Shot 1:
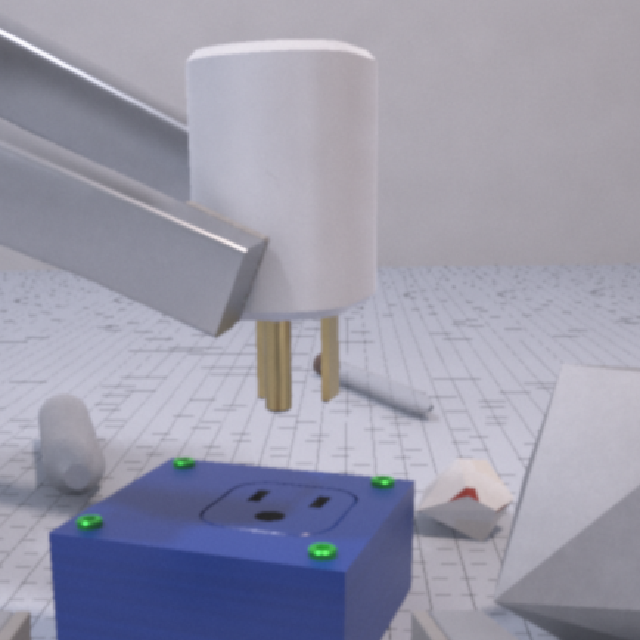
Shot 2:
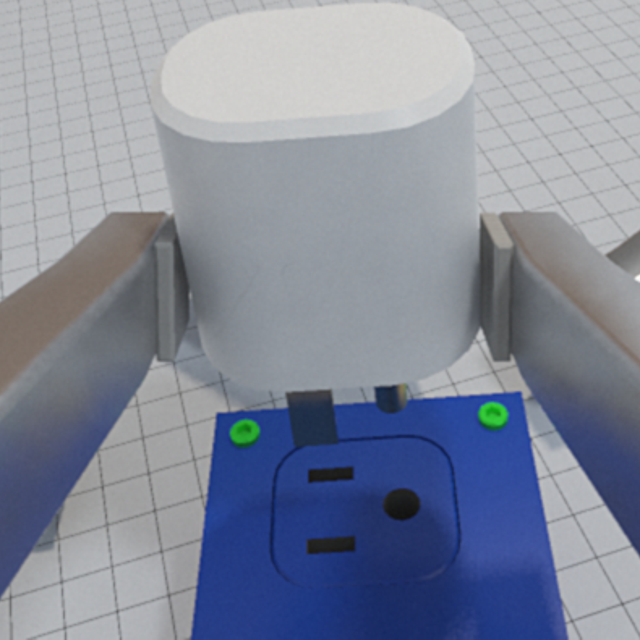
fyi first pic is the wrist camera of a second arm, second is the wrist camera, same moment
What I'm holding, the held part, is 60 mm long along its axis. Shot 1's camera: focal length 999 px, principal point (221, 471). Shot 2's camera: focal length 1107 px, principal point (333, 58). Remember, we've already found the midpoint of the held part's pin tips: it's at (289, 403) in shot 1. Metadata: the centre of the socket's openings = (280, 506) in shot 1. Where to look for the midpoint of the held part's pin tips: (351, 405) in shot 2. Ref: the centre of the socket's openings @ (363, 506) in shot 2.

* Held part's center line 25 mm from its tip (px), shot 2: (336, 279)
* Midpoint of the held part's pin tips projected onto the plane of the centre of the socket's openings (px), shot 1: (289, 507)
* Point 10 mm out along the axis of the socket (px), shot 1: (279, 456)

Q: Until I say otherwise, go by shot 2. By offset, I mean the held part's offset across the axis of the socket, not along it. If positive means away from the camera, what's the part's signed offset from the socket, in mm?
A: +1.9 mm
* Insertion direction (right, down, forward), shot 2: [0.10, 0.85, 0.51]
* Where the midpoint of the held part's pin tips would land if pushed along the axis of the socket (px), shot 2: (363, 496)
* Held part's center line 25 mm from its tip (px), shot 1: (287, 266)
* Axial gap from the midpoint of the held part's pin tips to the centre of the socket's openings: 20.5 mm

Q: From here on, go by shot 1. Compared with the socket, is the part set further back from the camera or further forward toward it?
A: Further forward

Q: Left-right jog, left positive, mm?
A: 1.8 mm

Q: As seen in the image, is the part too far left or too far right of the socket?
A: Too far right
